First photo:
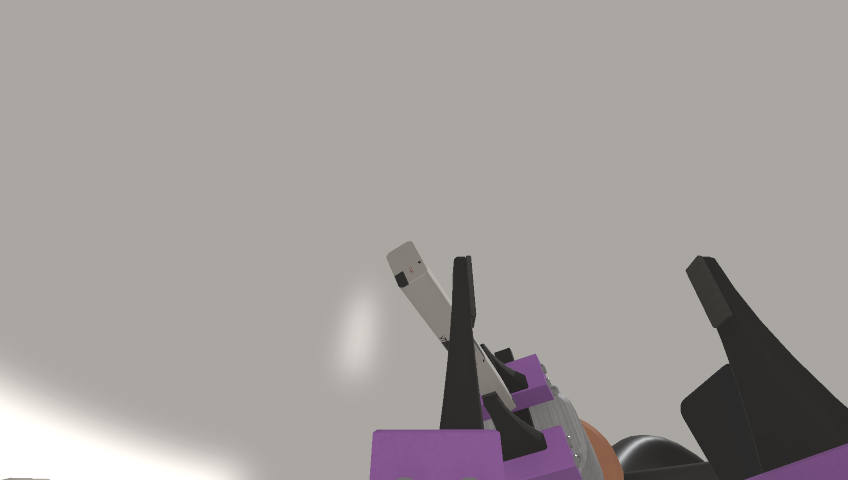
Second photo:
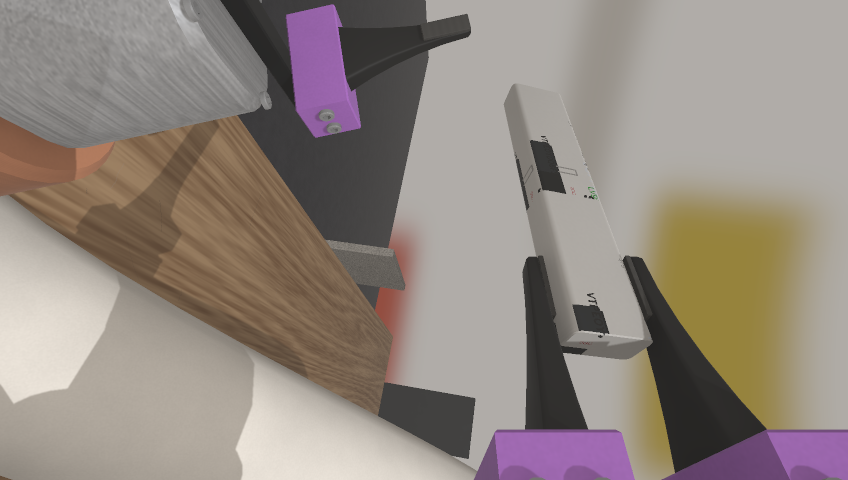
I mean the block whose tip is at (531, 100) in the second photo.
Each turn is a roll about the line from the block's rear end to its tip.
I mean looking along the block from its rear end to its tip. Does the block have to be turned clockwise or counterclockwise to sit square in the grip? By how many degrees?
14.0 deg counterclockwise
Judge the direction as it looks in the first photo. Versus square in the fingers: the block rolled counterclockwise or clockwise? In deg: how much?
14.0 deg counterclockwise
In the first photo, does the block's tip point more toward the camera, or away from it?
toward
